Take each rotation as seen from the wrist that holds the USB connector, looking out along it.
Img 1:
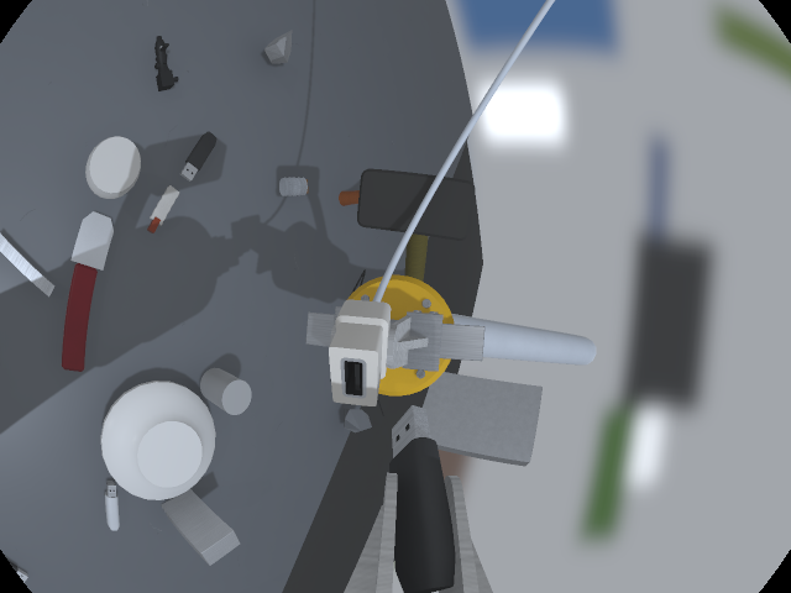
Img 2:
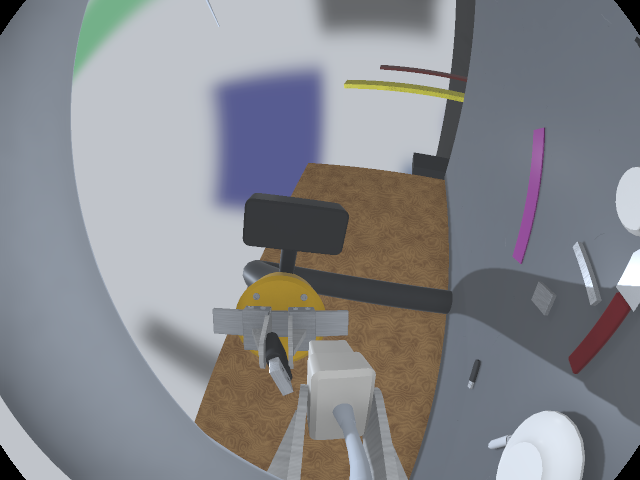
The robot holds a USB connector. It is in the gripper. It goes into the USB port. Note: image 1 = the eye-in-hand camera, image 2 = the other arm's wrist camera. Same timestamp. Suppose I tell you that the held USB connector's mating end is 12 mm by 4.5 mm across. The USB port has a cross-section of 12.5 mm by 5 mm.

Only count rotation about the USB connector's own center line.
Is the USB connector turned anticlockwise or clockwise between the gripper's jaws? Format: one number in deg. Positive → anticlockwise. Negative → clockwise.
-24
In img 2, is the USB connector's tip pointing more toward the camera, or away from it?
toward
